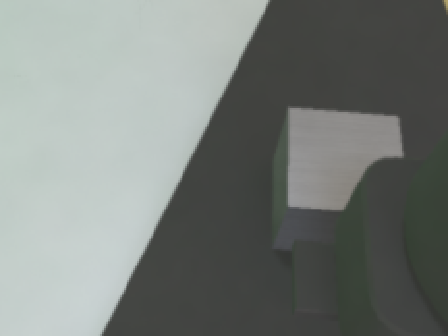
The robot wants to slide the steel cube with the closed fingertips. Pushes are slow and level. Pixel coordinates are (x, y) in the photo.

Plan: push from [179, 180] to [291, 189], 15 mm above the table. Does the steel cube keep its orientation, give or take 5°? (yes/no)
yes
